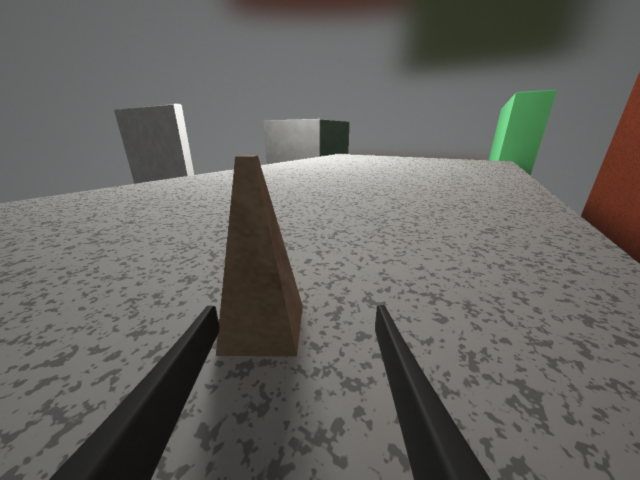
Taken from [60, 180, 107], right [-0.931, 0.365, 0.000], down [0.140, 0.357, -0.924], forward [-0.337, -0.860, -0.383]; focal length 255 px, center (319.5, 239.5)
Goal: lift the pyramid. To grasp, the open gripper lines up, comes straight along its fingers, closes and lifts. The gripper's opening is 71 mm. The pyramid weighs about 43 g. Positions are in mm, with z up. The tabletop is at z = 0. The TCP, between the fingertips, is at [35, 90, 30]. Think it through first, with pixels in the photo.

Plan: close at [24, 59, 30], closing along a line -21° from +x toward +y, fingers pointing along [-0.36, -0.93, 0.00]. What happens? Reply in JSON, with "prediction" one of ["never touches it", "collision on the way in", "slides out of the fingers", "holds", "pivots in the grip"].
Open fingertips: [239, 278] and [363, 278]
Their height above the table: 30 mm
Way in: a finger hits the pyramid at [227, 311].
Answer: {"prediction": "collision on the way in"}
